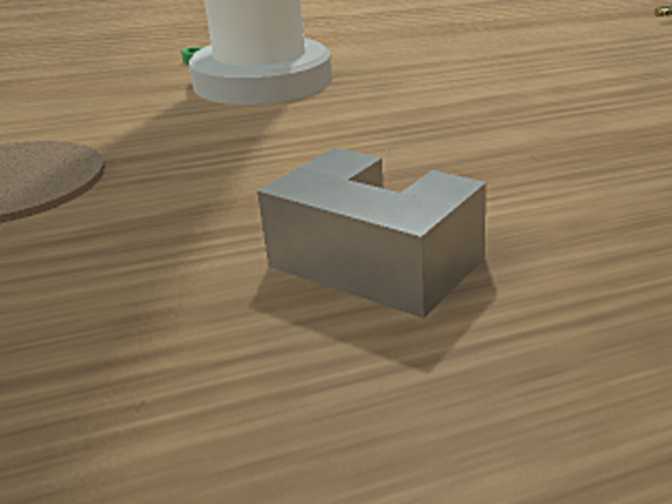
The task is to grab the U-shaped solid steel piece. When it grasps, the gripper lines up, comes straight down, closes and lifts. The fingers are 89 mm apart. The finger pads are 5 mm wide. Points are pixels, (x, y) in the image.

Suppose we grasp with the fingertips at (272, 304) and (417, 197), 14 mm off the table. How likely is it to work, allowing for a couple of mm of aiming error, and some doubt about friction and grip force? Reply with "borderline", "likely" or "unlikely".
likely
